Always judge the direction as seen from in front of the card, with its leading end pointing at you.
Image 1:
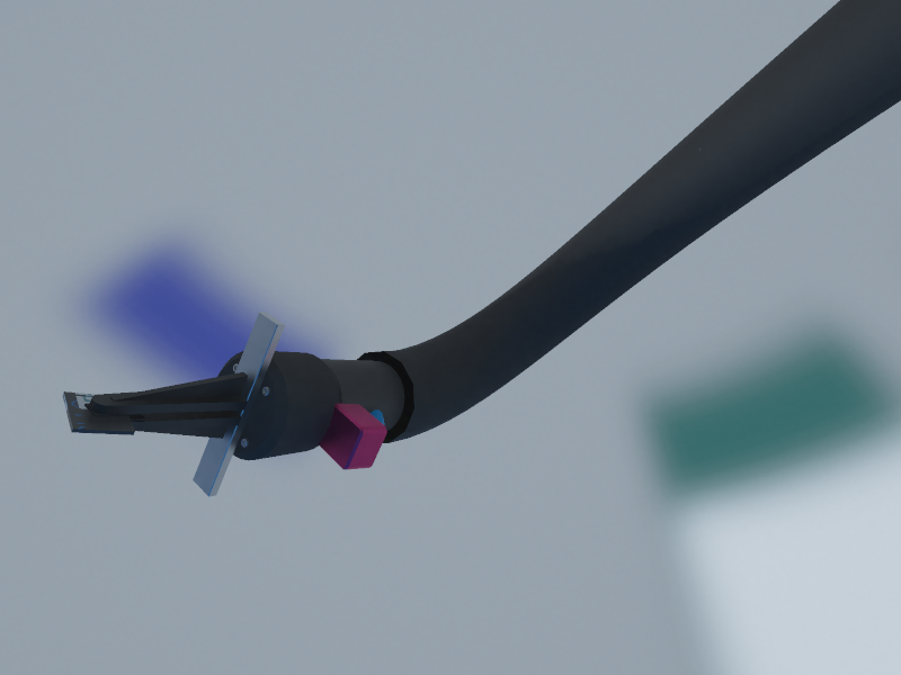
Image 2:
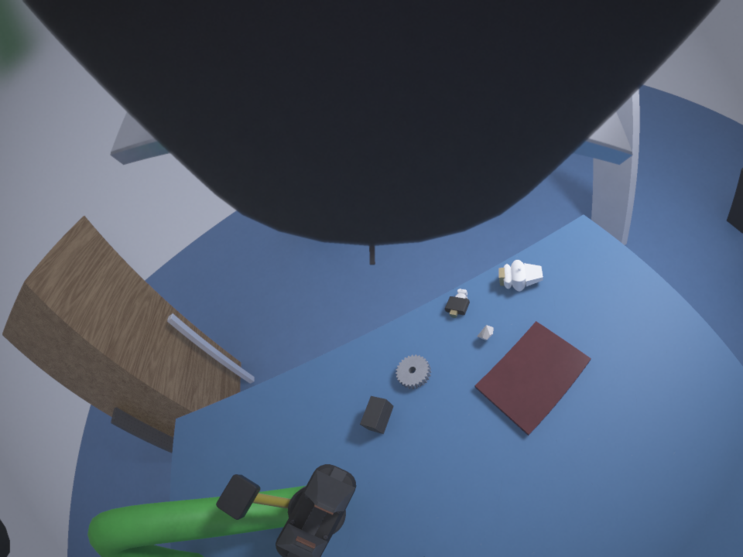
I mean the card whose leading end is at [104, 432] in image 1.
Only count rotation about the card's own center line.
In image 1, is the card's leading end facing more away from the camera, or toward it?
toward
